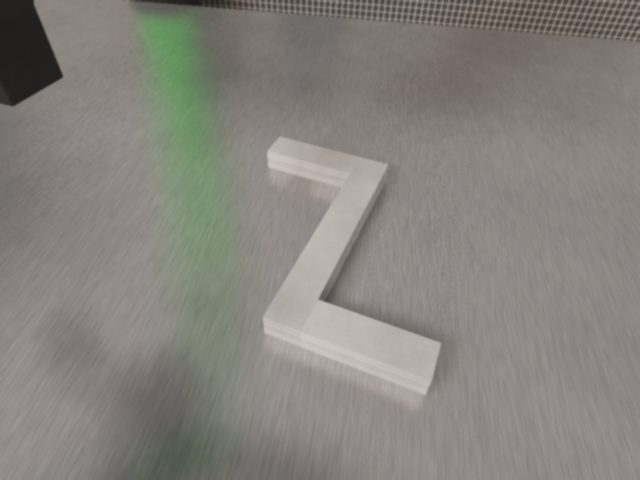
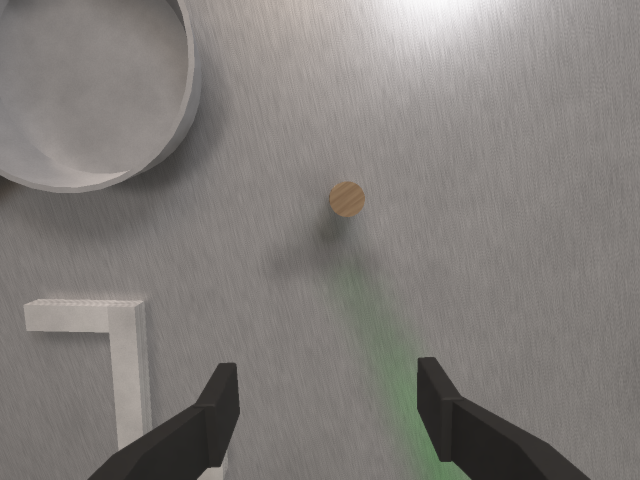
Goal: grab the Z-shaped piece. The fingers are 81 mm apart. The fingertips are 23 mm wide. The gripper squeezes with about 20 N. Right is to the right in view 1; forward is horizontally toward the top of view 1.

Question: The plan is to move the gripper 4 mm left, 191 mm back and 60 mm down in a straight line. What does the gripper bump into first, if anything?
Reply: Nothing
